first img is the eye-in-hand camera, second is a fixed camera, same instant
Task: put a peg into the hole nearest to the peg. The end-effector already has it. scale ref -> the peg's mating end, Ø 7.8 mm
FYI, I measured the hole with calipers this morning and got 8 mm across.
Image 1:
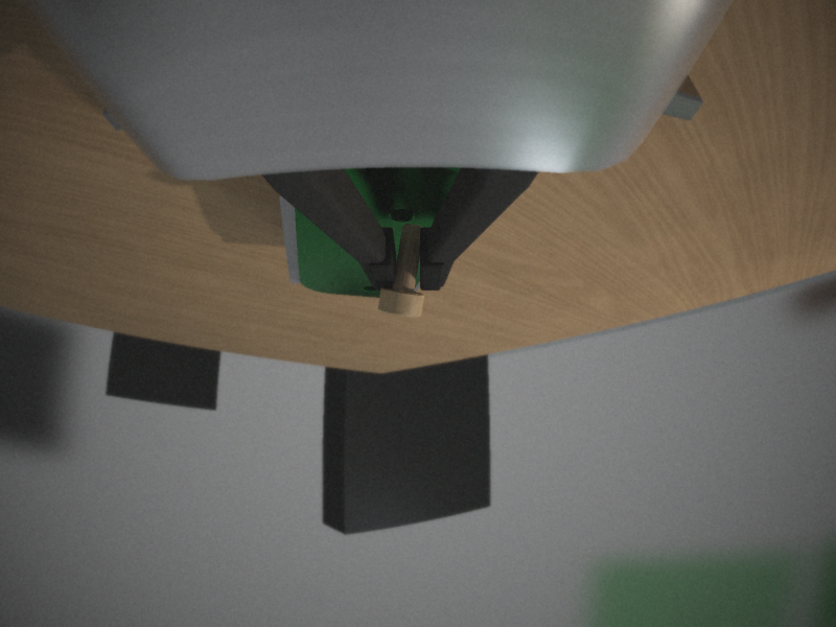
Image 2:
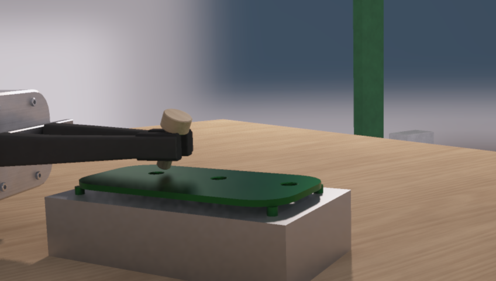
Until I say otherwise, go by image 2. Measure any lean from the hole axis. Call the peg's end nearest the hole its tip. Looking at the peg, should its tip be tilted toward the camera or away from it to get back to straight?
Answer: toward
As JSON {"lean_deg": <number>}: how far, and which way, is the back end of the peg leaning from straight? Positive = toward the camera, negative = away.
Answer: {"lean_deg": 18}
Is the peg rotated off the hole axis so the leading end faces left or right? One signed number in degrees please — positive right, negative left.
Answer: -17
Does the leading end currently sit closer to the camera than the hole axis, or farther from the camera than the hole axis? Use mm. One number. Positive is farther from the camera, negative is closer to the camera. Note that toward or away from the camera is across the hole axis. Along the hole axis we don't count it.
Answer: 2.9
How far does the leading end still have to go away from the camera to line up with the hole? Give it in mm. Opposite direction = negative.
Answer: -2.9
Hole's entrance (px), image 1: [402, 215]
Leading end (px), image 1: [413, 225]
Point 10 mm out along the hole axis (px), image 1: [401, 240]
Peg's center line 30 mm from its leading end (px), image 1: [400, 308]
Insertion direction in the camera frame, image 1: [0.00, -0.96, 0.29]
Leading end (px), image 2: [163, 167]
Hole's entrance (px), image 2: [156, 173]
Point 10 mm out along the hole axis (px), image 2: [155, 154]
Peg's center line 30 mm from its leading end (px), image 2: [177, 117]
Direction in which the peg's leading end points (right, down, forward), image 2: [-0.30, 0.88, 0.37]
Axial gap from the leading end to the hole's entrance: 2.6 mm
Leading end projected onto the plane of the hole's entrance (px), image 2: [163, 171]
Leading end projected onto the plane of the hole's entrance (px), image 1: [414, 218]
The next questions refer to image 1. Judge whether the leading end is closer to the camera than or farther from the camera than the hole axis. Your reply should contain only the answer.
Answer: Farther
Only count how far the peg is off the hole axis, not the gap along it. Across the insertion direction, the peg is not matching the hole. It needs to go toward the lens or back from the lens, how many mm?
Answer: Toward the lens, 2.2 mm.
